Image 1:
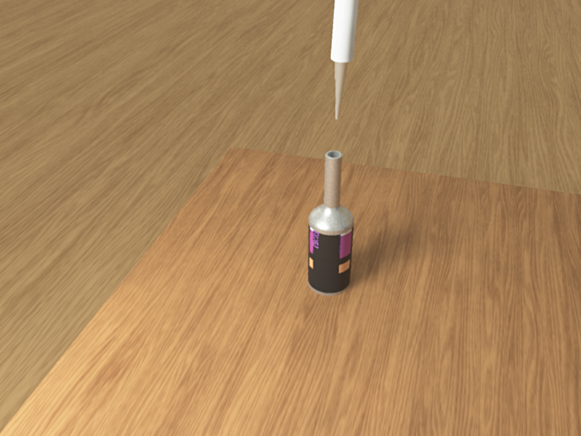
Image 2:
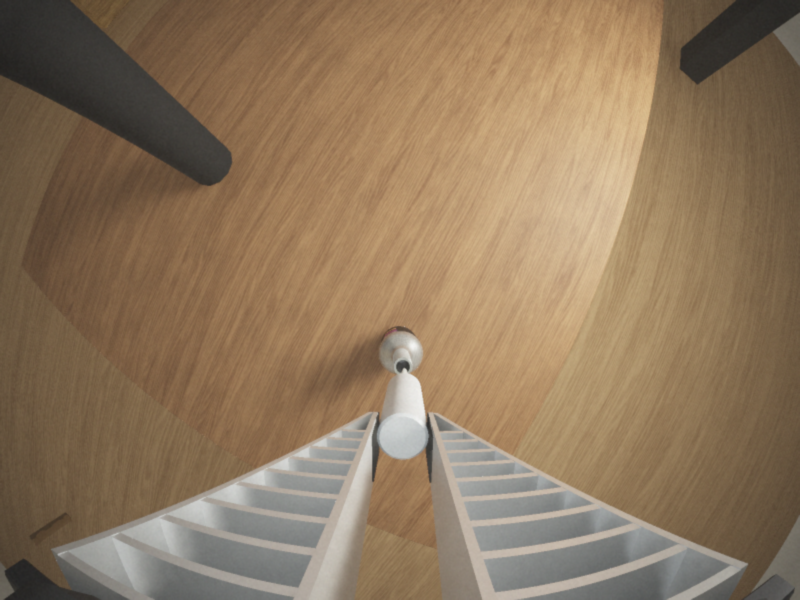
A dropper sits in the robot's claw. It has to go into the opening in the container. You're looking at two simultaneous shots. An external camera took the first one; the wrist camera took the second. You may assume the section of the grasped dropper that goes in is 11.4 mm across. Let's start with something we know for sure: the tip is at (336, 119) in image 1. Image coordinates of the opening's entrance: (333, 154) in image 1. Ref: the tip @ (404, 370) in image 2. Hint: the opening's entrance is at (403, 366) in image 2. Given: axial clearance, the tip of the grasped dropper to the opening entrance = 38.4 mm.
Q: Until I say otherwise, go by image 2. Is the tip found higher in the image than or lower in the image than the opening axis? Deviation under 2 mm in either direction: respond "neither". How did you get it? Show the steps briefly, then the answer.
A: Tip at (404, 370), opening at (403, 366)
Gap along the axis ≈ 38.4 mm
Pushed straight in, it lands at (402, 361)
Its miss has a component of 5.6 px toward the top of the picture
Scale that way ≈ 1.19 px/mm
Offset = 5.6 / 1.19 = 4.7 mm
Answer: higher

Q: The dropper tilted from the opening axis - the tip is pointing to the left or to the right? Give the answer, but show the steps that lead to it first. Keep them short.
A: Tip at (404, 370)
50 mm back along its center line: (403, 387)
If it were straight, that would be at (407, 387)
The difference has a component of 3.5 px to the left
At about 1.76 px/mm, that's 3.5 / 1.76 = 2.0 mm
Its tail end leans asin(2.0 / 50) = 2° that way, so its tip points to the right
Answer: right

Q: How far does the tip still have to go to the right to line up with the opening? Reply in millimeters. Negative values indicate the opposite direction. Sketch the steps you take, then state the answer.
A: Tip at (404, 370), opening at (403, 366)
Gap along the axis ≈ 38.4 mm
Pushed straight in, it lands at (402, 361)
Its miss has a component of 0.2 px to the left
Scale that way ≈ 1.22 px/mm
Offset = 0.2 / 1.22 = 0.2 mm
Answer: 0.2
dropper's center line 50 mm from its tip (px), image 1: (341, 64)
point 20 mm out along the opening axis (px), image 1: (334, 135)
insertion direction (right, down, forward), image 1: [0.02, 0.82, 0.58]
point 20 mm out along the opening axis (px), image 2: (403, 371)
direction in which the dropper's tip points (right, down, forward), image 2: [0.02, 0.01, 1.00]
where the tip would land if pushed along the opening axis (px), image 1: (335, 156)
